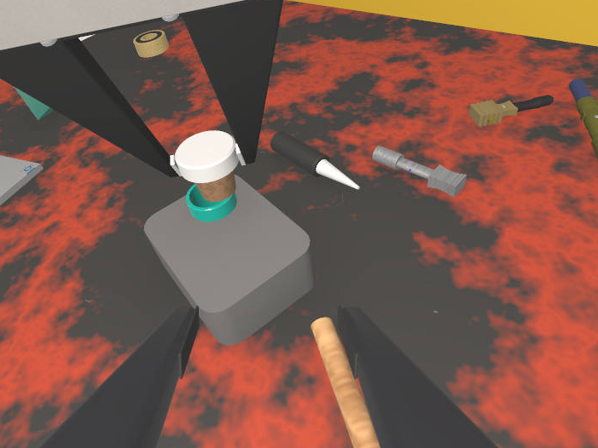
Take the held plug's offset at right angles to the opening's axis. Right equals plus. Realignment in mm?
-5 mm
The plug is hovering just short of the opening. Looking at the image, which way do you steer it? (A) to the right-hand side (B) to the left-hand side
B
